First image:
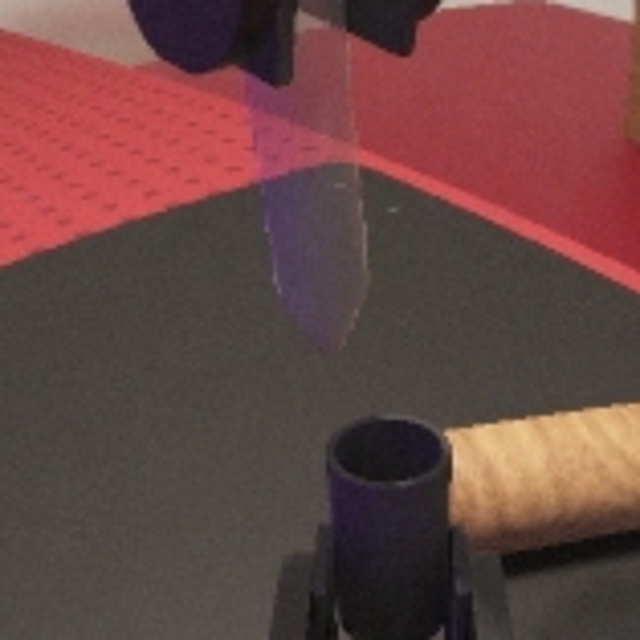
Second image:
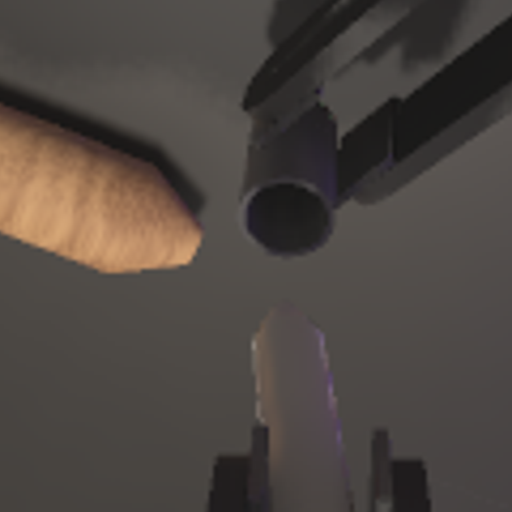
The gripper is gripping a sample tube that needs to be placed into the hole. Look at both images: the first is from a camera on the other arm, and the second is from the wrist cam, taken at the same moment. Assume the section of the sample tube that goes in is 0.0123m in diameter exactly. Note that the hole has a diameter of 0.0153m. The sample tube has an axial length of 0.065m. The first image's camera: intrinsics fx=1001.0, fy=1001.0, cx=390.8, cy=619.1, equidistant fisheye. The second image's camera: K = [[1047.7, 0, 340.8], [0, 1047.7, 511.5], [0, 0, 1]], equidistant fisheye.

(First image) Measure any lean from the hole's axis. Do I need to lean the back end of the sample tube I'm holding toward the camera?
No.
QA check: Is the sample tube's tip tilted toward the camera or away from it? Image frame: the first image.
The tip is tilted 9° away from the camera.
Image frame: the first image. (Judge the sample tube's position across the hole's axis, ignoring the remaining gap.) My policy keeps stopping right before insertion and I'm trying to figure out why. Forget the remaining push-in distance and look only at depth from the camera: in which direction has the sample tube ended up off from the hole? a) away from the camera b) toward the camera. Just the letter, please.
a
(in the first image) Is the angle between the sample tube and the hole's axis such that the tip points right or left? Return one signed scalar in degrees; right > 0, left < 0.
+3
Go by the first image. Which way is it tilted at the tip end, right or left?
right
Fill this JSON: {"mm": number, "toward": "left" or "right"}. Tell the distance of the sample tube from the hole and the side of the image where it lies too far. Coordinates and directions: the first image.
{"mm": 7.4, "toward": "left"}
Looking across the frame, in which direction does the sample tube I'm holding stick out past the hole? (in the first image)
To the left.
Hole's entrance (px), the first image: x=388, y=449
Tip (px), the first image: x=331, y=349
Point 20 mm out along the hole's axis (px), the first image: x=385, y=323
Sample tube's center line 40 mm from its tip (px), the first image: x=298, y=89
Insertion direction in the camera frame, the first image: [0.02, 0.70, 0.71]
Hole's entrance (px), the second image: x=286, y=218
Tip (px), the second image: x=282, y=307
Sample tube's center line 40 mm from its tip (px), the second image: x=303, y=458
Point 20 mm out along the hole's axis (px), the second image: x=279, y=286
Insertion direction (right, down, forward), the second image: [0.01, -0.78, 0.63]
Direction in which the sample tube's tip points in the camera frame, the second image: [-0.12, -0.72, 0.69]
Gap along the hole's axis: 11.3 mm
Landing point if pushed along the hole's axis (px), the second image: x=286, y=269
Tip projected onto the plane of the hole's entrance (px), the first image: x=335, y=415
